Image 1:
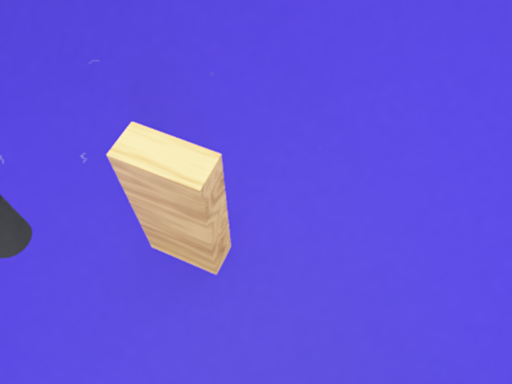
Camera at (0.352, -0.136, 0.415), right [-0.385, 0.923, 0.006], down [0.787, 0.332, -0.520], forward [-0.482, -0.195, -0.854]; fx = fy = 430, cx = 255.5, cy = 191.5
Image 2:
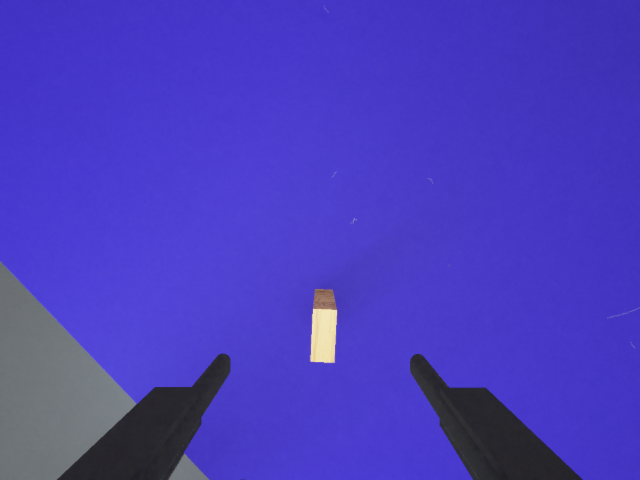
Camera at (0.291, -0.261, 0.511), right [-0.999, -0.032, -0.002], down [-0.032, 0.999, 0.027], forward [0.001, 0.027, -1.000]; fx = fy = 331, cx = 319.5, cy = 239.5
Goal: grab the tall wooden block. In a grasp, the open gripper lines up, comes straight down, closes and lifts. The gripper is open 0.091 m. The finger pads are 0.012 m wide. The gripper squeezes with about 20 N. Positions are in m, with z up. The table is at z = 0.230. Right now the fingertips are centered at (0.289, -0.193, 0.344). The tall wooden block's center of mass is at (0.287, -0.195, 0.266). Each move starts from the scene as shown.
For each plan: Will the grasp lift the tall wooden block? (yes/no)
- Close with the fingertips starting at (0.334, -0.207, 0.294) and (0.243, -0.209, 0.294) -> yes
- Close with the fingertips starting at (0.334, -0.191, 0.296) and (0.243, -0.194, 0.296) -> yes
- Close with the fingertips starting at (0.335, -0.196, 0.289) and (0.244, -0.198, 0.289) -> yes
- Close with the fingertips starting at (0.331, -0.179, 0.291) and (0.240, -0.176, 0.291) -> yes
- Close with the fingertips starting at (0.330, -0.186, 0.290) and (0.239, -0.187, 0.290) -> yes
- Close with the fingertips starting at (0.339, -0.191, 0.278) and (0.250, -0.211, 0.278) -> yes
